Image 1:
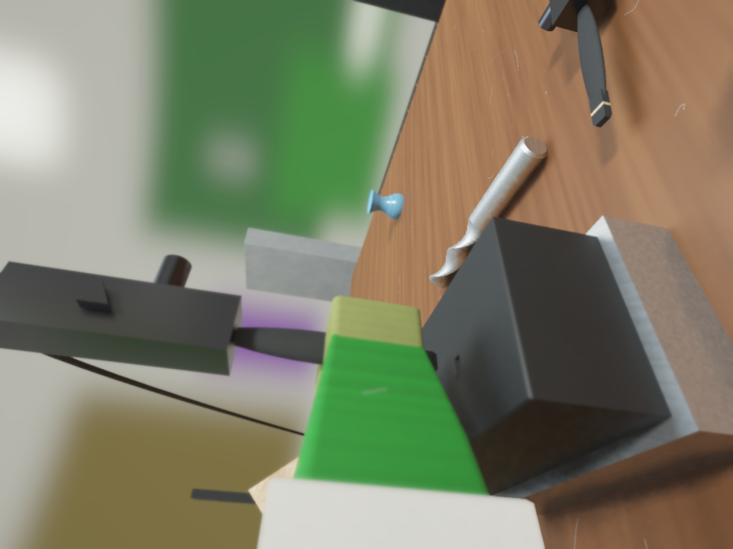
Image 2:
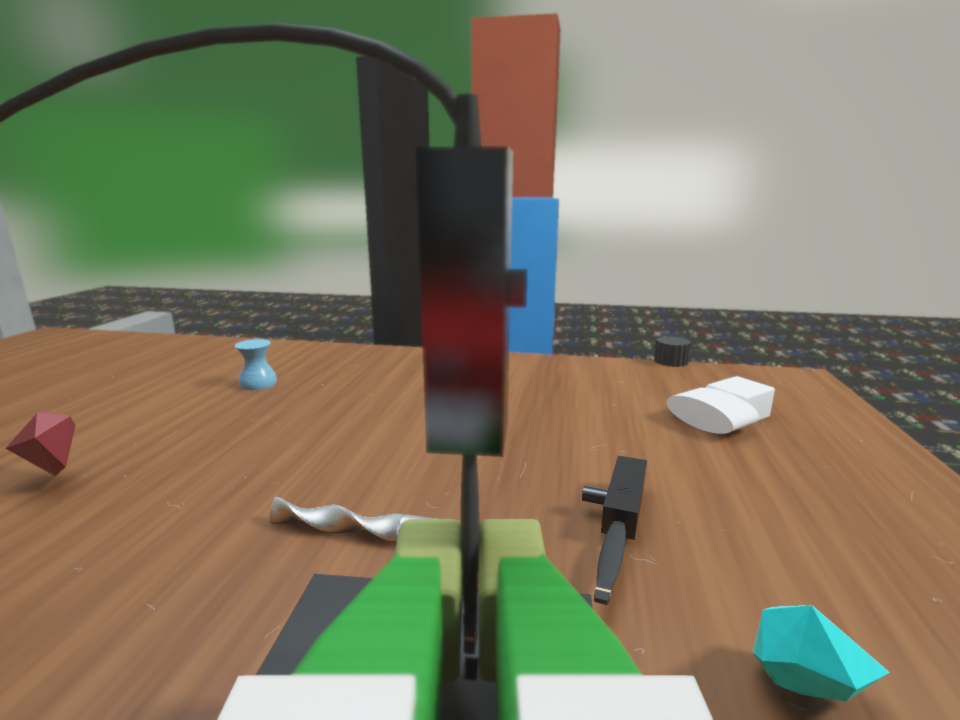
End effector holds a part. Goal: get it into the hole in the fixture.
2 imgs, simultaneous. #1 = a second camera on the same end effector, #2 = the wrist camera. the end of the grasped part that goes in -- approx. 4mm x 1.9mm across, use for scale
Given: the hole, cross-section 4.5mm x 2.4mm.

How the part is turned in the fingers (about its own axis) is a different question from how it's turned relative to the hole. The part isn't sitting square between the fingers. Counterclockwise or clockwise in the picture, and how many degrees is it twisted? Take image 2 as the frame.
Clockwise, 6°
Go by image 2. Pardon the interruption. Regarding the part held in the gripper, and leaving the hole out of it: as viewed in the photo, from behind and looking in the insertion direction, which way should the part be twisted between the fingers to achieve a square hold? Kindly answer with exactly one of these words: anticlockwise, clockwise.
anticlockwise
